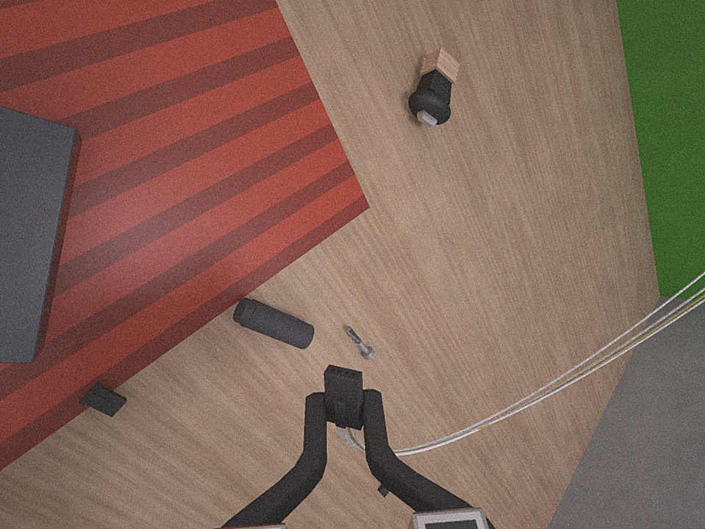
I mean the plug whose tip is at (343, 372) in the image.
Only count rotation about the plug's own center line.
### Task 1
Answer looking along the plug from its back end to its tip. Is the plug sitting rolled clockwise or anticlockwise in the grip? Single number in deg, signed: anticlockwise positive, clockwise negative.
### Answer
23

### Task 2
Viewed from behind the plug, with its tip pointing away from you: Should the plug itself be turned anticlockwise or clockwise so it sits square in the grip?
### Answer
clockwise
